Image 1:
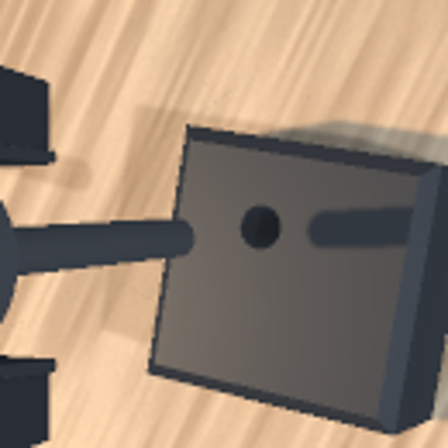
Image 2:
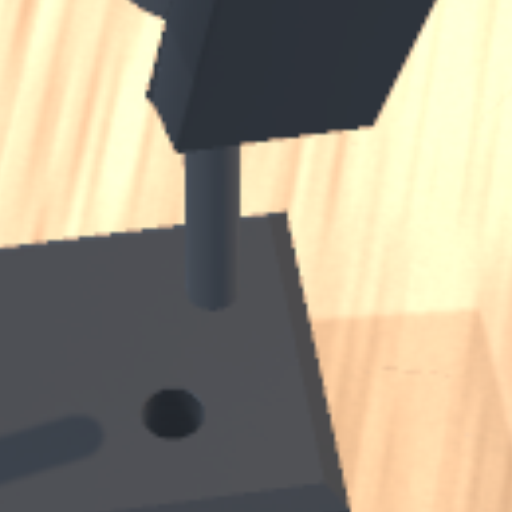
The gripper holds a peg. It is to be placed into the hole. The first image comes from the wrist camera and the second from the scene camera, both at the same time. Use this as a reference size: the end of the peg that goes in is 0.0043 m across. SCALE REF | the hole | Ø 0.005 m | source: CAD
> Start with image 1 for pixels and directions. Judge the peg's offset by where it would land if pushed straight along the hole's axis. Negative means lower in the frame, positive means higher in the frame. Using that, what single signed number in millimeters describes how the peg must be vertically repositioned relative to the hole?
+1.6 mm
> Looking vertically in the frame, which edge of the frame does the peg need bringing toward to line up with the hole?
The top edge
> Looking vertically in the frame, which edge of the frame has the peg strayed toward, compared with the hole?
The bottom edge
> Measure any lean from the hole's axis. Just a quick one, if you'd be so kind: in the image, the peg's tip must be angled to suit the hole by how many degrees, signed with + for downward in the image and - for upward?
+4°
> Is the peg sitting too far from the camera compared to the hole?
Yes
